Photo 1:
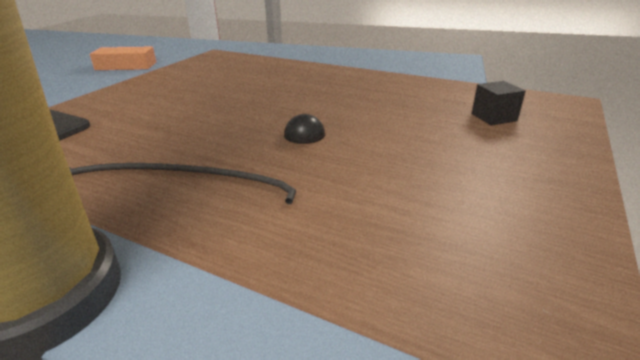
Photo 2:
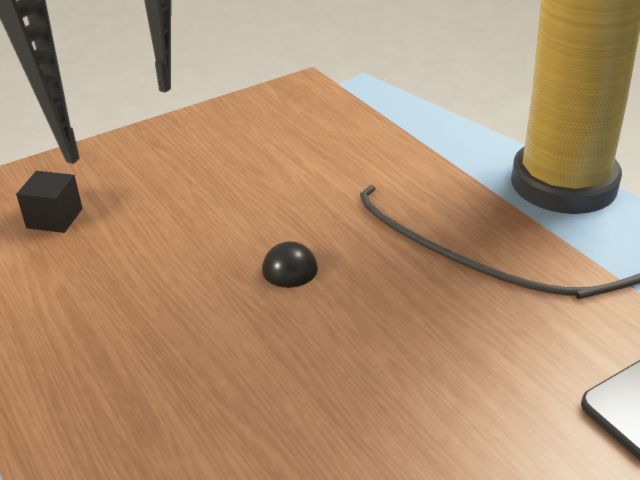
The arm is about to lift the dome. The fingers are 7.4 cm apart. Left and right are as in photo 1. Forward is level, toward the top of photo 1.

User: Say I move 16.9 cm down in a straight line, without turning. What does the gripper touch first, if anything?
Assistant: Nothing
